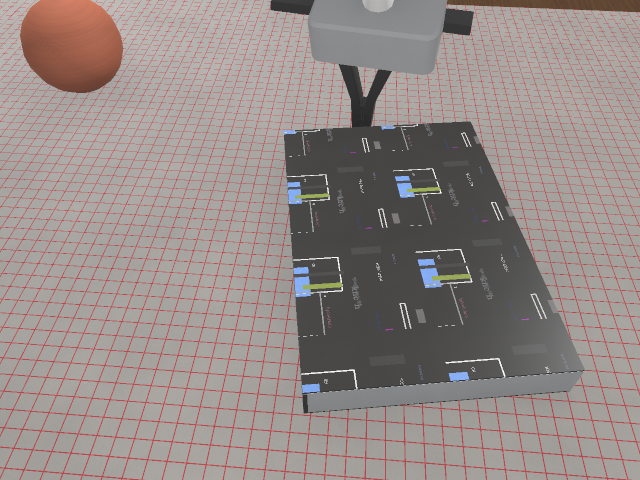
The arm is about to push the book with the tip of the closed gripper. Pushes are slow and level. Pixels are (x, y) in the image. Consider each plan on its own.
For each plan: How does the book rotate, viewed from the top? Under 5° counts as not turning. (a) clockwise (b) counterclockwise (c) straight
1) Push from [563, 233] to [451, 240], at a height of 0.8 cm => c
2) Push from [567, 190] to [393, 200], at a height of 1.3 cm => b
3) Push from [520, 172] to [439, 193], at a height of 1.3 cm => b
